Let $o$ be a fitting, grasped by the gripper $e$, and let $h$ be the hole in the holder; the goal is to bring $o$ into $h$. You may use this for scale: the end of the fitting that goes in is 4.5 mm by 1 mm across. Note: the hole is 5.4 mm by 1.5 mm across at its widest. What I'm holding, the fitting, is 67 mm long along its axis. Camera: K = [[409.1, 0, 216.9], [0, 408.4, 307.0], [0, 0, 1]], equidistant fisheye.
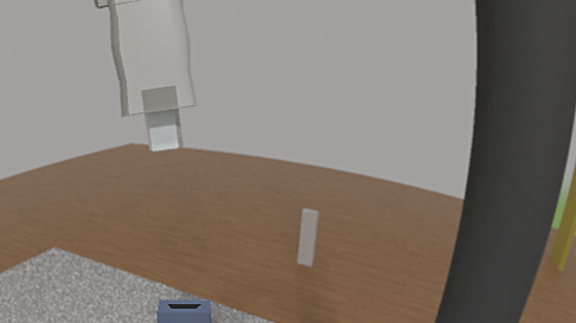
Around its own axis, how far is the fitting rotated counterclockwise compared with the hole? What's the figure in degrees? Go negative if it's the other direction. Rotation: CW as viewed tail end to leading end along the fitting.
0

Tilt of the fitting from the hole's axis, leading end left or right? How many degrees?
Right, 6 degrees

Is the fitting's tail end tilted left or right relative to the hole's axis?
Left

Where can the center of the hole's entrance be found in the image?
(184, 306)

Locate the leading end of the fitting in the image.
(166, 149)

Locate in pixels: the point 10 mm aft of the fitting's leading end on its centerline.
(156, 75)

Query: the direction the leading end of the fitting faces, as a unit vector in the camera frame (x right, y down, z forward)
[0.10, 0.86, 0.50]

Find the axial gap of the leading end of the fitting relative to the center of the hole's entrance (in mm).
23.5 mm

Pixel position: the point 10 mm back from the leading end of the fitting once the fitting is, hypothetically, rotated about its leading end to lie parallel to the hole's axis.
(164, 74)

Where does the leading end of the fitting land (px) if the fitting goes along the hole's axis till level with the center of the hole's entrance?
(173, 304)
